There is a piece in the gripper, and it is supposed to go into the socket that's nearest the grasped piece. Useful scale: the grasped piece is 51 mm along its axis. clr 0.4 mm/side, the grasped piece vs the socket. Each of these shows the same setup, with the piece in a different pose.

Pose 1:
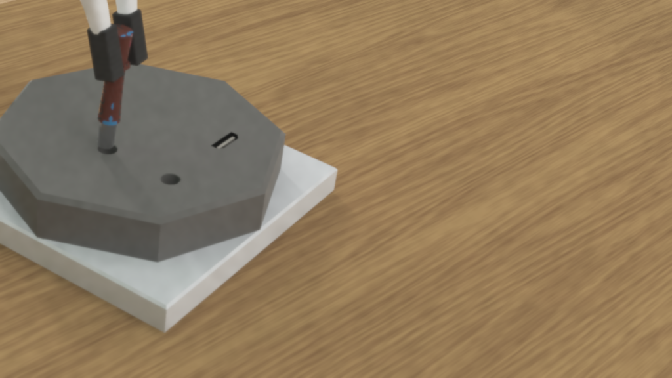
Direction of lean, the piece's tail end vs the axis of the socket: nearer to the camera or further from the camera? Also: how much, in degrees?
3° nearer
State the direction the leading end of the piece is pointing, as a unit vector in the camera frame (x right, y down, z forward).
[-0.23, 0.78, 0.58]

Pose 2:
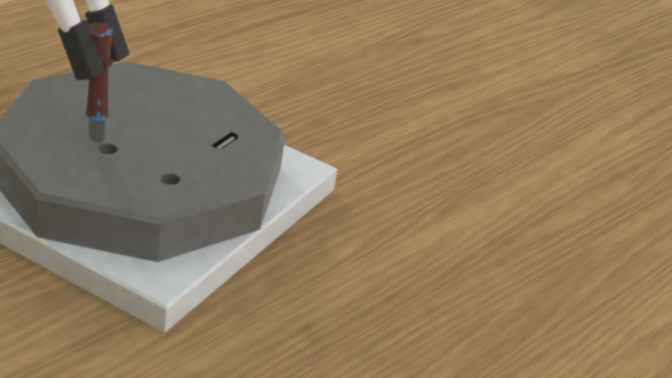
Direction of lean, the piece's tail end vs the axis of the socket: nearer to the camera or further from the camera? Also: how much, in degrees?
9° nearer
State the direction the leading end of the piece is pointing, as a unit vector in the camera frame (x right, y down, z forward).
[-0.17, 0.72, 0.67]

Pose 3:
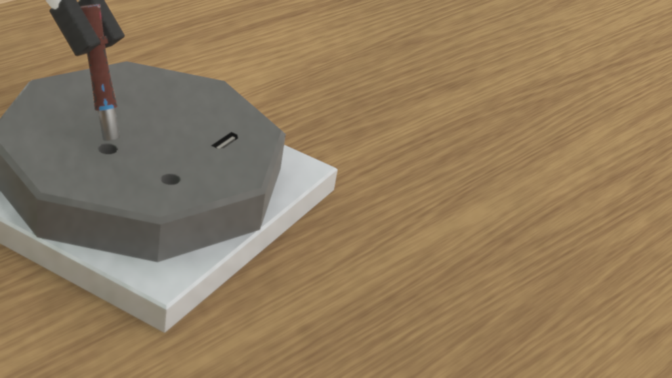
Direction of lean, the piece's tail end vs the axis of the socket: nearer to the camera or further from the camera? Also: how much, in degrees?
22° further
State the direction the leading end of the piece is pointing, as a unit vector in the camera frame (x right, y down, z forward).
[0.12, 0.96, 0.25]

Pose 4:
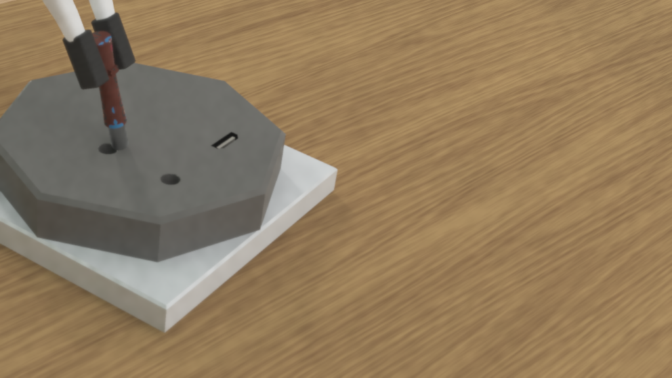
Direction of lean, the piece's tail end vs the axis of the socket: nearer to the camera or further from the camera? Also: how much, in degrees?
8° nearer
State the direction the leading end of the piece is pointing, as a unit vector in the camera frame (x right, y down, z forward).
[0.02, 0.73, 0.68]

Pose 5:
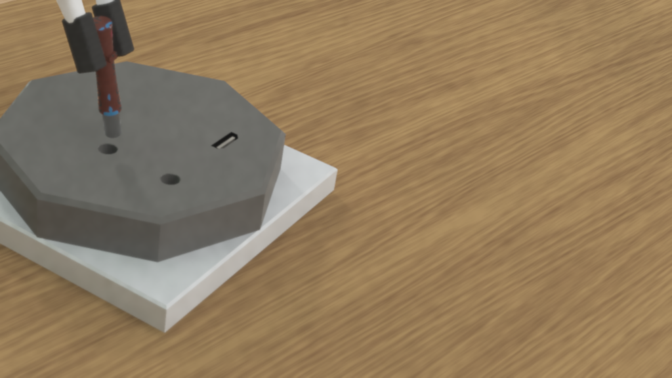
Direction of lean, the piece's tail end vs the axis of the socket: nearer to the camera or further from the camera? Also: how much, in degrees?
8° nearer
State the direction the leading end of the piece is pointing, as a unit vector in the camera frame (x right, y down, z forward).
[-0.04, 0.73, 0.68]

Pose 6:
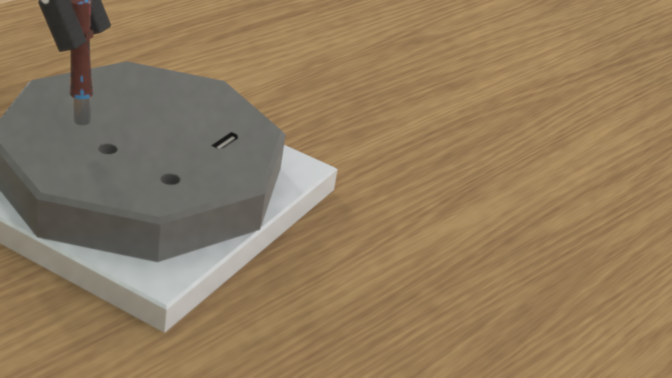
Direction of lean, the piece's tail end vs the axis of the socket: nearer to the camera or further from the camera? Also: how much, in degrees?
1° further
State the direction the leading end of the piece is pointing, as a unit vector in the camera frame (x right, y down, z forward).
[-0.10, 0.83, 0.55]

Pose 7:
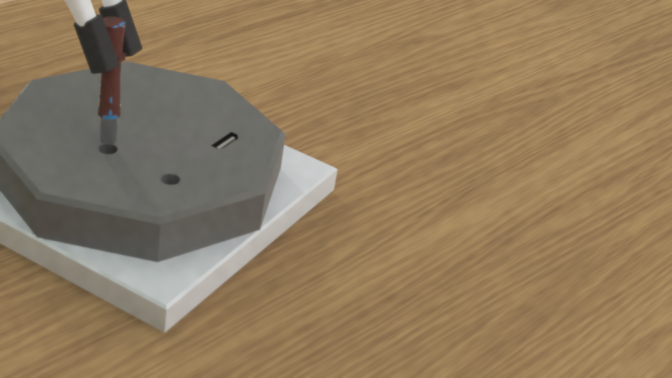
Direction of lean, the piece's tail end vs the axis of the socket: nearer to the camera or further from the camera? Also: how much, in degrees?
0°
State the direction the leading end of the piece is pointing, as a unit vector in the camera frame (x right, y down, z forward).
[-0.15, 0.82, 0.56]

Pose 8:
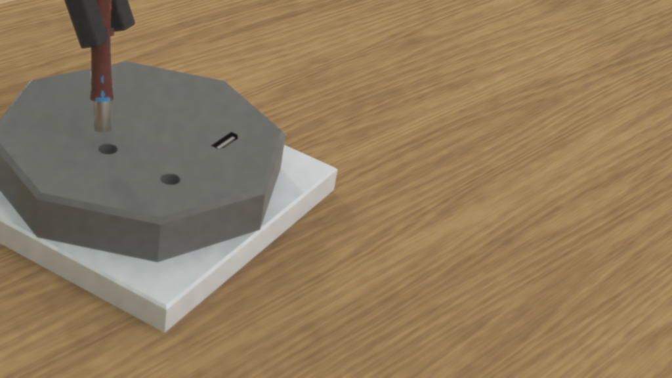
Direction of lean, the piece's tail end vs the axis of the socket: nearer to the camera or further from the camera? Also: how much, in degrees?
16° further
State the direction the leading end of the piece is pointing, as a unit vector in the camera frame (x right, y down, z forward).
[-0.04, 0.95, 0.32]
